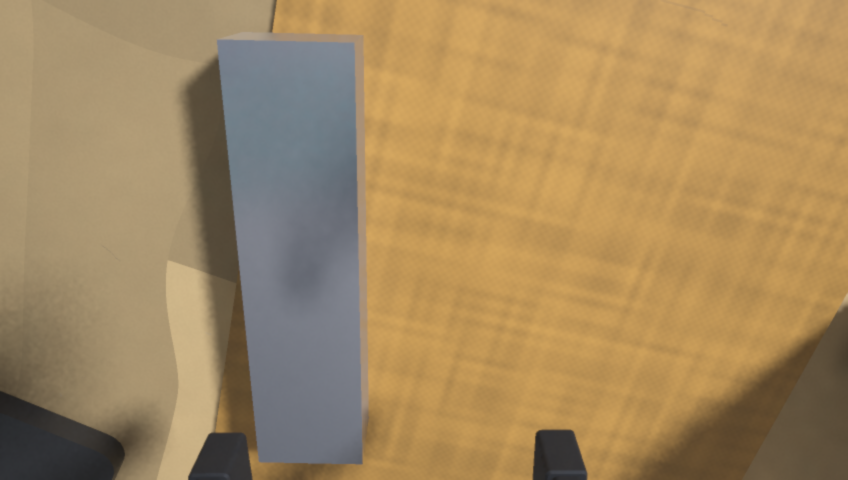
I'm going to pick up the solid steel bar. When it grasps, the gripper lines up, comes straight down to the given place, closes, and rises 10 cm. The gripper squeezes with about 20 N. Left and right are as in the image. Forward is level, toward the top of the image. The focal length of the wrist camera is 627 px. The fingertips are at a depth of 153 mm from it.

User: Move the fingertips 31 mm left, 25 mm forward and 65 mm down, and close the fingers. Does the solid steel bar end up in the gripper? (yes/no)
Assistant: yes

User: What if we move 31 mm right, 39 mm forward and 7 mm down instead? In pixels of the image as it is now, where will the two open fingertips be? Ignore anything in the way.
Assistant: (375, 301) and (676, 298)

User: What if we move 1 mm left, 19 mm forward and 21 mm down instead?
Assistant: (261, 344) and (523, 342)
